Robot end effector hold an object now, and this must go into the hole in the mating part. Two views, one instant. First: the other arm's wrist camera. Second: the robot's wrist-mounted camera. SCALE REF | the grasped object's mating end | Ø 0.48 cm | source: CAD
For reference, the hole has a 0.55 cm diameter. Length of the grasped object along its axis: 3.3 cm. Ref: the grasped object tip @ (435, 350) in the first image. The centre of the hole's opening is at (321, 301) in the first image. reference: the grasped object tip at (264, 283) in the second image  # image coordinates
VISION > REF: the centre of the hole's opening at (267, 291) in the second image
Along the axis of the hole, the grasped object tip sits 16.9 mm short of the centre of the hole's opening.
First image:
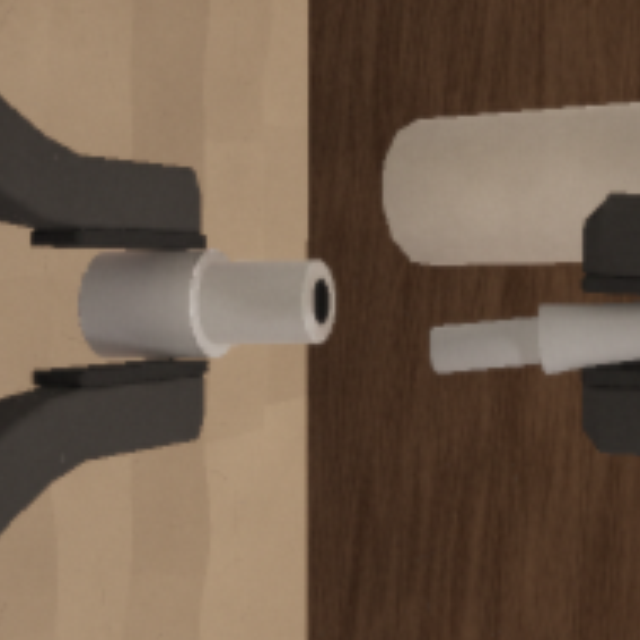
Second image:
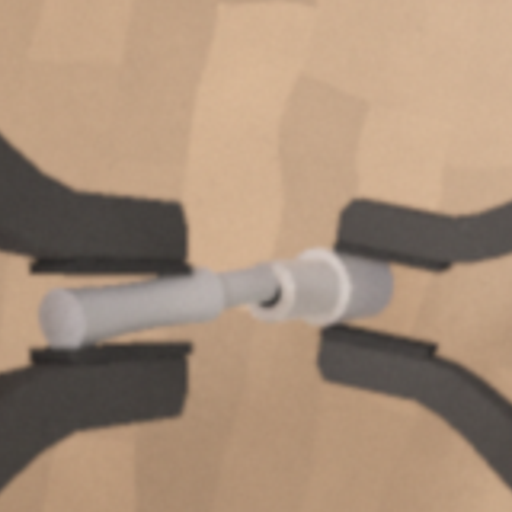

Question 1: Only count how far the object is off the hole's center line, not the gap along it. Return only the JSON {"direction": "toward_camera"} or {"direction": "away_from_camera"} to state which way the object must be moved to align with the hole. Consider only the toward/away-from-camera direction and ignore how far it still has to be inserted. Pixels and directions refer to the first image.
{"direction": "away_from_camera"}

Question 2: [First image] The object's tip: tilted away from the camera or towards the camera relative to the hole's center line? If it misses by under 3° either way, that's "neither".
neither

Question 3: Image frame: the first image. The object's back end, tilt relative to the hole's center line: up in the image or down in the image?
up

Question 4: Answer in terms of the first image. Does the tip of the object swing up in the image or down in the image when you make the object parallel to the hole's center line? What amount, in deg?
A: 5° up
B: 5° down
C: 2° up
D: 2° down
A
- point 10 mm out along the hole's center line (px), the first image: (405, 300)
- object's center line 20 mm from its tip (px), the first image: (624, 331)
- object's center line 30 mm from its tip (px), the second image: (83, 316)
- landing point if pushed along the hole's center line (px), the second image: (338, 277)
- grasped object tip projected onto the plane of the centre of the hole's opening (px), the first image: (278, 352)
